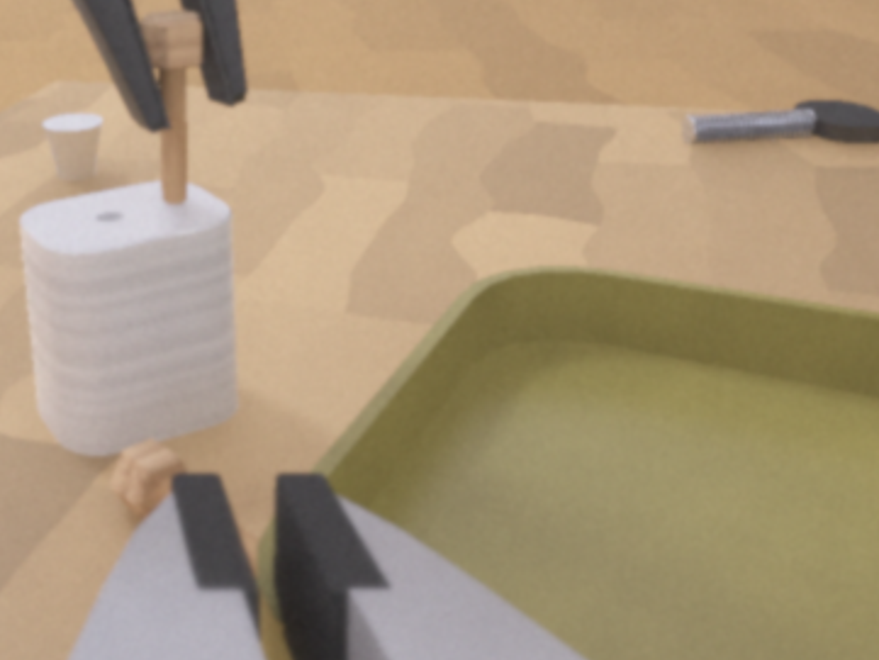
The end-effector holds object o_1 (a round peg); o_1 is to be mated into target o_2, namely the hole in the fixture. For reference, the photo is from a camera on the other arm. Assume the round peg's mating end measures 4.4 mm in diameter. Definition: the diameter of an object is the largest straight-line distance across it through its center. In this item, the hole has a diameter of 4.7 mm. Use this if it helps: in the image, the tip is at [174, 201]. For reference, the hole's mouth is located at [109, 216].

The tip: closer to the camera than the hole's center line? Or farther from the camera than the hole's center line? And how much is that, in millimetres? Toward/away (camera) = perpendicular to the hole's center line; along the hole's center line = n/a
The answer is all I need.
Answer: 4.4 mm farther
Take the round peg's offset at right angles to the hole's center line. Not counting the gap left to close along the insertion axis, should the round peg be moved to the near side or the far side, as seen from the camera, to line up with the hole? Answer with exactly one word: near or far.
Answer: near
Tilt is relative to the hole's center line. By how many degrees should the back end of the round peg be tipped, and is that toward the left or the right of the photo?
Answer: 2°, toward the left.
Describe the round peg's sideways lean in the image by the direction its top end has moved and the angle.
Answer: Right, 2°
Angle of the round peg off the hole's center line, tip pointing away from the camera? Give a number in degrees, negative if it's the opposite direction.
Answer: 1
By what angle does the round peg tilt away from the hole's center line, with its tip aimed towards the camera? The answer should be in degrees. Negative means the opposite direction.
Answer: -1
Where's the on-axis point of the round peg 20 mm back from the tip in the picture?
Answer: [172, 86]
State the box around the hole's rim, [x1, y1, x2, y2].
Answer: [95, 211, 123, 222]
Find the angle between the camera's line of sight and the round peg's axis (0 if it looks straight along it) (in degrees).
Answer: 68
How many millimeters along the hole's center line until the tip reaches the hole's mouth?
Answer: 0.4 mm
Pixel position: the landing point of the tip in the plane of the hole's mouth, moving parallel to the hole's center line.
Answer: [174, 203]
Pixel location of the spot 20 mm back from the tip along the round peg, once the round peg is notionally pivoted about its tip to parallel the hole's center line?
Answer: [168, 85]
